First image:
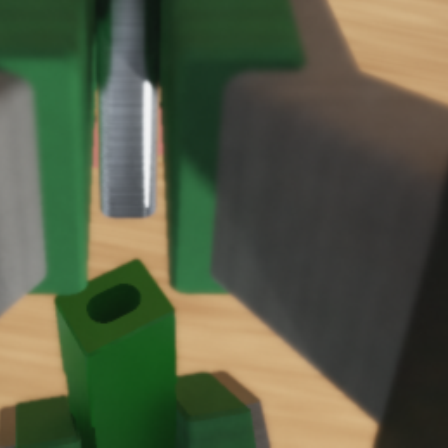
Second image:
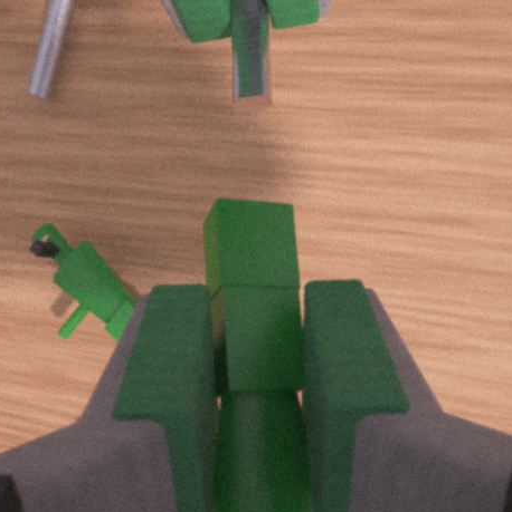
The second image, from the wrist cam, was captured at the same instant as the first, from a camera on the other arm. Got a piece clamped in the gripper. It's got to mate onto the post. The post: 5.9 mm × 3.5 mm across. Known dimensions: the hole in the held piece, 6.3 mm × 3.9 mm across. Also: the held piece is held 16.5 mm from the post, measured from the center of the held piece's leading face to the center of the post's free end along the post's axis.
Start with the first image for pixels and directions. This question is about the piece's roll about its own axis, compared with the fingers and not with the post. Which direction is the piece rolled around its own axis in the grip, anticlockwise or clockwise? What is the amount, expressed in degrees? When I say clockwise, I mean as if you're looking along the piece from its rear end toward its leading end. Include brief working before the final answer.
Across its leading end, its midline runs from [68, 325] to [157, 281]
Square in the fingers, that would run from [63, 312] to [163, 293]
So it's rolled about 18° clockwise
Answer: clockwise, 18°
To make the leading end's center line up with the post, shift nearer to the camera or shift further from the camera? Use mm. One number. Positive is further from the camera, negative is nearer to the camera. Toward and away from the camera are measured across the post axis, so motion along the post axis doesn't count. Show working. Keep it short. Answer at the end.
The first image: leading end at [113, 303], post at [128, 205]
The second image: leading end at [246, 213], post at [252, 104]
Let g be the gap along the axis, d the offset away from the first image's camera, and s the offset to the right in the first image
s ≈ -1.5 mm
In the first image it looks 10.3 mm out along the axis: 0.7 g - 0.72 d - 0.01 s = 10.3
In the second image it looks 14.6 mm out along the axis: 0.82 g + 0.57 d - 0.09 s = 14.6
Solving: g = 16.5 mm, d = 1.7 mm
Answer: -1.7
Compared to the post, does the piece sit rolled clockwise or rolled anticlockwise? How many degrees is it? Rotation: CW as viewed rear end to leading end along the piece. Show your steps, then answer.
Across its leading end, its midline runs from [68, 325] to [157, 281]
Matched to the post, that would run from [63, 304] to [164, 301]
So it's rolled about 29° clockwise
Answer: clockwise, 29°
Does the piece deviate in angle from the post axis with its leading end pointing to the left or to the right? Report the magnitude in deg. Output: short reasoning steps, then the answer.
Leading end at [113, 303]
20 mm back along its center line: [122, 413]
If it were straight, that would be at [115, 413]
The difference has a component of 7.3 px to the right
At about 8.19 px/mm, that's 7.3 / 8.19 = 0.9 mm
Its rear end leans asin(0.9 / 20) = 3° that way, so its leading end points to the left
Answer: left, 3°
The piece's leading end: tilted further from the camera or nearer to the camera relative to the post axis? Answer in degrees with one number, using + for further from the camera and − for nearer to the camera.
0
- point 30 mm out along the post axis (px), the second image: [258, 299]
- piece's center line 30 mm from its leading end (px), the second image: [261, 423]
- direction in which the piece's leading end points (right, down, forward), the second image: [-0.07, -0.97, 0.23]
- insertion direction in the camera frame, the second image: [-0.02, -0.97, 0.22]
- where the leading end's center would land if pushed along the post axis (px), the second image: [244, 112]
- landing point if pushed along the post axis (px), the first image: [112, 193]
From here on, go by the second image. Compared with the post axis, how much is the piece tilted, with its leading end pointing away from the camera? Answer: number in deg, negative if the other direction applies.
0
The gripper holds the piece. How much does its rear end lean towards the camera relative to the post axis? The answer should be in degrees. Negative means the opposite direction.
0
